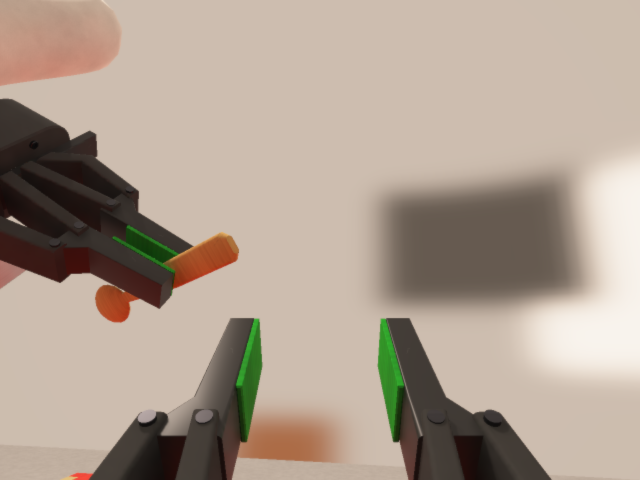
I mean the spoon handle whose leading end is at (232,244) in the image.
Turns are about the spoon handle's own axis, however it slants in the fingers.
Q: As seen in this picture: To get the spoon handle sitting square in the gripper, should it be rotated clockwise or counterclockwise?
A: counterclockwise
